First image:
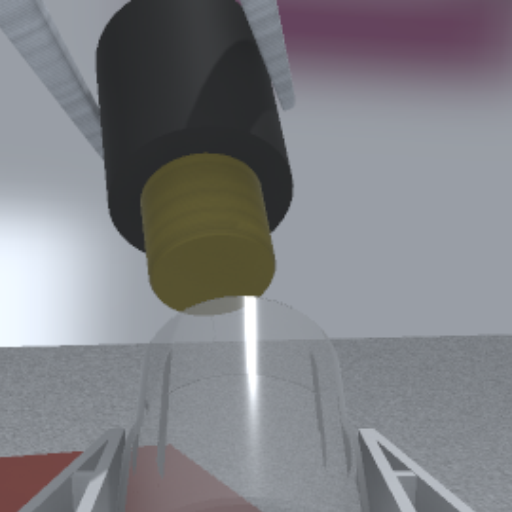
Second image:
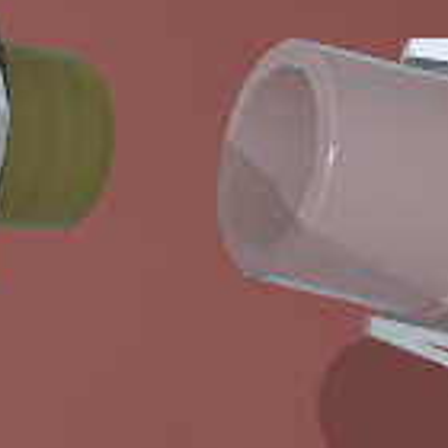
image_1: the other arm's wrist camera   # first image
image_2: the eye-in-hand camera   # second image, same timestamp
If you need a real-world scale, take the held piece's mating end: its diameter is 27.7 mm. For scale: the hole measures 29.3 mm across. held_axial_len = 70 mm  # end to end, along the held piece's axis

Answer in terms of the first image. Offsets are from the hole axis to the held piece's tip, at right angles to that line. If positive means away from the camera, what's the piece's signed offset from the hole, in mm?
-1.4 mm

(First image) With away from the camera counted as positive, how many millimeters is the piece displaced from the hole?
-1.4 mm

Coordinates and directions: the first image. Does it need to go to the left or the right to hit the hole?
right

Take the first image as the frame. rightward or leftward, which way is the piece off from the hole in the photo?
leftward

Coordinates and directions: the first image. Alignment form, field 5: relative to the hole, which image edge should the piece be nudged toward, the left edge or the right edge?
Right edge

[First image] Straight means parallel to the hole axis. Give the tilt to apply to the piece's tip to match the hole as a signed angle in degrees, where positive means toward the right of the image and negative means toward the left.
-7°

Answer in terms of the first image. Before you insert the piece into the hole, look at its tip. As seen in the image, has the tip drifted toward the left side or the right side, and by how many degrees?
The right side, 7 degrees

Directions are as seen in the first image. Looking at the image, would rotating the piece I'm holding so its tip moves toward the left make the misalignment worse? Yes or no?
No

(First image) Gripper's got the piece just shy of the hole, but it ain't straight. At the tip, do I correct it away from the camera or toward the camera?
Toward

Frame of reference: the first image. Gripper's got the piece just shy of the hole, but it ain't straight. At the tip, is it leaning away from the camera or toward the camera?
Away

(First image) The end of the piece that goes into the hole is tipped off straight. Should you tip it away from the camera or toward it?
toward
